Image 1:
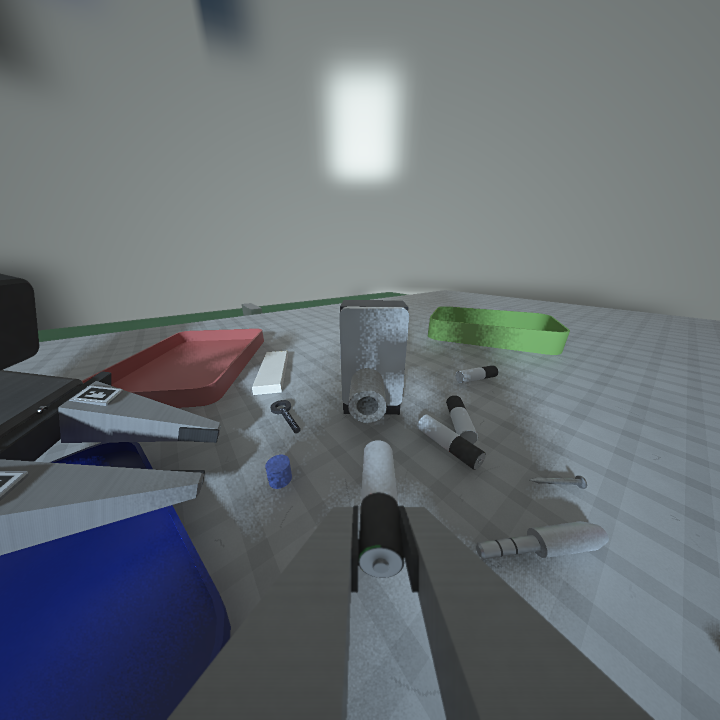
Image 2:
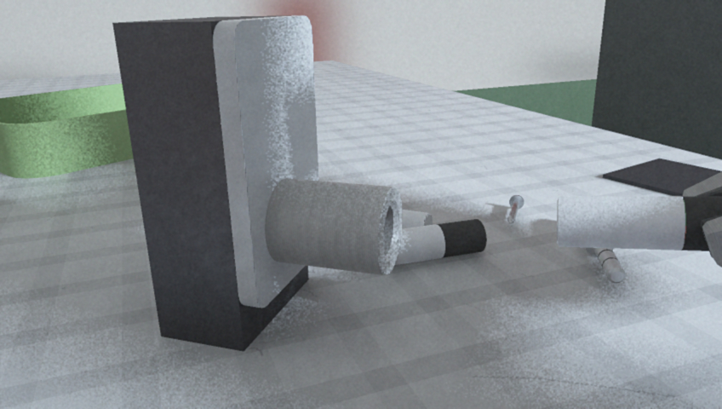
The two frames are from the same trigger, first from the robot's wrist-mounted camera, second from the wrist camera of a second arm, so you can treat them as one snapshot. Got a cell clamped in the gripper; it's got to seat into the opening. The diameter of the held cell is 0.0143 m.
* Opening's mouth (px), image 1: (367, 407)
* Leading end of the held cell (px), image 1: (378, 451)
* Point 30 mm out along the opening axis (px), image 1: (367, 437)
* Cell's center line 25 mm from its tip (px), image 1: (379, 493)
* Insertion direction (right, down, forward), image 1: [0.02, -0.40, 0.92]
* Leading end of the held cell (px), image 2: (557, 221)
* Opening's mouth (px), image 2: (391, 231)
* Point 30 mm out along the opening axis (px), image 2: (492, 241)
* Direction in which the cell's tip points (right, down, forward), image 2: [-0.93, -0.01, 0.36]
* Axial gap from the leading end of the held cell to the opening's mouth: 47.3 mm
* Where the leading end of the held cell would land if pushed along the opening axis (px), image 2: (395, 207)
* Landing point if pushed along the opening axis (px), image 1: (374, 400)
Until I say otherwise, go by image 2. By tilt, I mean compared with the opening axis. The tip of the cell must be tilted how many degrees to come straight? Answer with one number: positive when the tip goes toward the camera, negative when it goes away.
+4°
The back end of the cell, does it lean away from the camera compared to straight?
No
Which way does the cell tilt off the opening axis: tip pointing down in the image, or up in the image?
Down
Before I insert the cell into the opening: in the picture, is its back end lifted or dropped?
Lifted
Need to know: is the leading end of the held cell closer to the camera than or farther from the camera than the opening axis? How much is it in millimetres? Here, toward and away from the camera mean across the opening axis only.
2.6 mm farther
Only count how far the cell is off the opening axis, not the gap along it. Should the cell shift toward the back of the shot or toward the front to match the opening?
Toward the front
